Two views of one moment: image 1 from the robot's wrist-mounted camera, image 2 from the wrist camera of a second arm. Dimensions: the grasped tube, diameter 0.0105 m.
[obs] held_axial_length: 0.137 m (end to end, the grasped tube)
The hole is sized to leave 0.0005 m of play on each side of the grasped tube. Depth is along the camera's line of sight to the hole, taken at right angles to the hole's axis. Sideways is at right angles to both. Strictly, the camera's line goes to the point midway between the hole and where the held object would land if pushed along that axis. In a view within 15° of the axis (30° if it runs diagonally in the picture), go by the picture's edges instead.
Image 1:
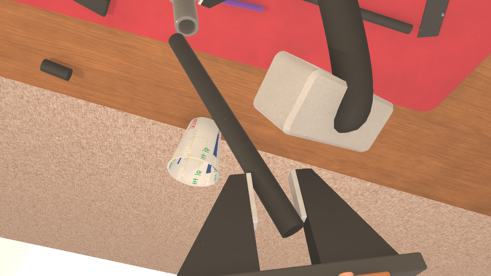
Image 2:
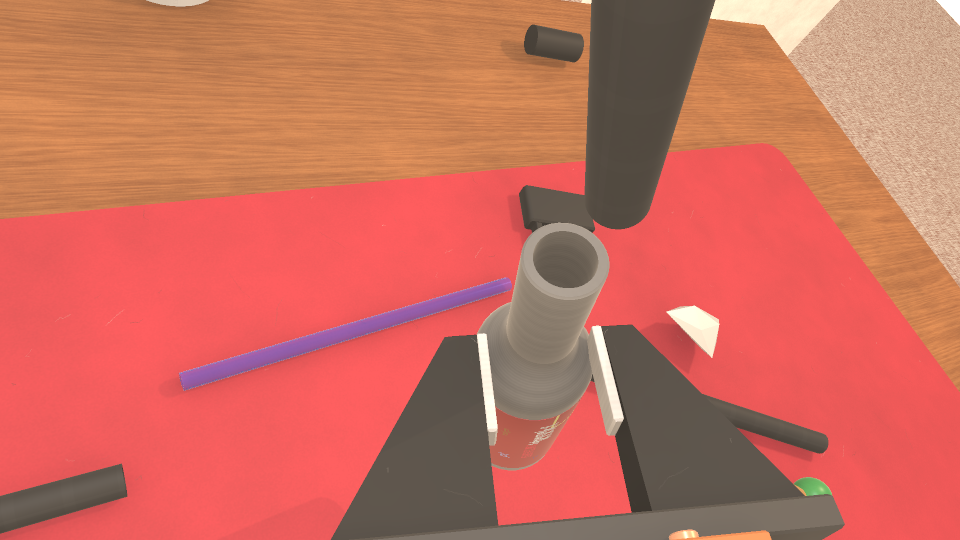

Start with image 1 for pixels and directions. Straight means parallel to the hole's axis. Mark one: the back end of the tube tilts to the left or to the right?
right

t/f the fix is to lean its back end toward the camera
false

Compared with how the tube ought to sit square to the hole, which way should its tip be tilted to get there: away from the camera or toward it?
Toward it

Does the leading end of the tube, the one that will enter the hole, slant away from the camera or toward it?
away

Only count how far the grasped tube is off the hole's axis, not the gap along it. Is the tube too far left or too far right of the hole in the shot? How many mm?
Left, 7.4 mm
